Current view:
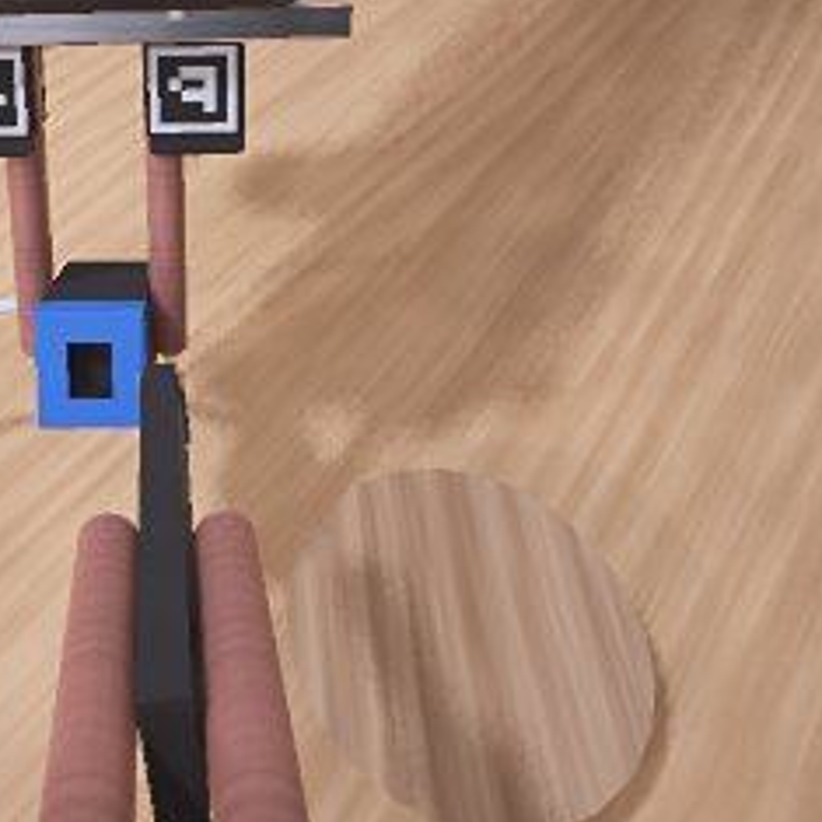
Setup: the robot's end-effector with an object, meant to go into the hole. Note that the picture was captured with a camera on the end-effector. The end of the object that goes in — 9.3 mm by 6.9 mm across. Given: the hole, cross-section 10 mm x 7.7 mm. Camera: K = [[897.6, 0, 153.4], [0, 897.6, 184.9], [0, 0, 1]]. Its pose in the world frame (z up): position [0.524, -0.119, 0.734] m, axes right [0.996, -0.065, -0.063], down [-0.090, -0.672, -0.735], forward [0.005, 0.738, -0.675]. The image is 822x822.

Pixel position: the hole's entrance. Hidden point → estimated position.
(89, 371)
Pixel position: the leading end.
(164, 393)
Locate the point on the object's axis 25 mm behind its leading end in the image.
(166, 475)
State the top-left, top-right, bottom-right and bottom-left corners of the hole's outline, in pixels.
(67, 343), (110, 343), (112, 398), (69, 398)
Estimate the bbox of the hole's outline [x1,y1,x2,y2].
[67, 343, 112, 398]
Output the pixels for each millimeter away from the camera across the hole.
5.5
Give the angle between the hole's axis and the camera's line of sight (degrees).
21
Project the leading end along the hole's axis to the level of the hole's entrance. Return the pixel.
(167, 368)
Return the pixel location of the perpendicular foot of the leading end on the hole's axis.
(80, 396)
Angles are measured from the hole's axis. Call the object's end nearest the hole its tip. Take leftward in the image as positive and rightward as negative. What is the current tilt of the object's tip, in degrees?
4°
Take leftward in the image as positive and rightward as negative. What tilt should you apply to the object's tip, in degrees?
-4°
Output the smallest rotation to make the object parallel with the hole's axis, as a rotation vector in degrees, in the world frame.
[-5, -1, -2]
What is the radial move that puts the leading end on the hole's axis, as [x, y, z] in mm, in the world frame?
[-13.5, 1.1, -0.2]
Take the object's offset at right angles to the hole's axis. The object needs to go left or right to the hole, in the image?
Left
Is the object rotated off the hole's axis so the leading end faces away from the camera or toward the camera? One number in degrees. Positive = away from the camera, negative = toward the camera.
-4
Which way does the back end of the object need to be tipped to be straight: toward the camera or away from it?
The back end needs to be tipped toward the camera.
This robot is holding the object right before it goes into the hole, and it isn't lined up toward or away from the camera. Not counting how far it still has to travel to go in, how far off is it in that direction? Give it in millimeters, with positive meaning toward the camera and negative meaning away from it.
+4 mm
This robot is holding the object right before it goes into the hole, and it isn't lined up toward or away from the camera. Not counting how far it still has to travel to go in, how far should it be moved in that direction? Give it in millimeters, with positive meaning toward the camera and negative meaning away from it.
-4 mm
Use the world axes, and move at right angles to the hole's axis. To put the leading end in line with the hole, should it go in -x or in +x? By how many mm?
14 mm -x
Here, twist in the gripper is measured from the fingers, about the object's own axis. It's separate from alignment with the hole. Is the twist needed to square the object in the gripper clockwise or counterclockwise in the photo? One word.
clockwise
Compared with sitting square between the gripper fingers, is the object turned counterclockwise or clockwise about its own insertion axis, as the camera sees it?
Counterclockwise
